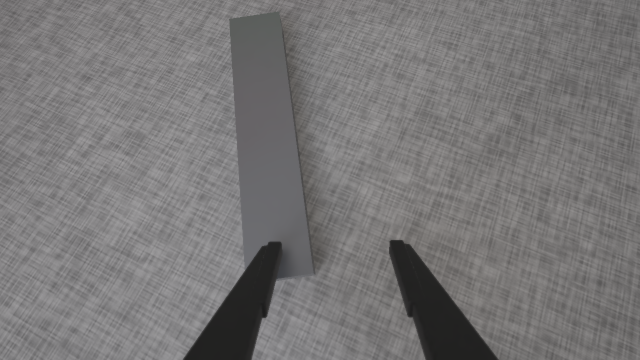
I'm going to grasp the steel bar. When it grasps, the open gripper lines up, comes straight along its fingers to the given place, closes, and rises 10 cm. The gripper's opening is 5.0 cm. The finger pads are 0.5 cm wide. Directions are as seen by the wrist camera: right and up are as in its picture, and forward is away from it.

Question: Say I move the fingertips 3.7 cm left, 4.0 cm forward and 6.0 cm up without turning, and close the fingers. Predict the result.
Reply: It's held firmly, and lifts cleanly.

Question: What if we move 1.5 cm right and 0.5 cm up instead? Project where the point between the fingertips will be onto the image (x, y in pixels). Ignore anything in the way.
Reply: (367, 235)

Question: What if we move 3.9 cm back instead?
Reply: (340, 271)
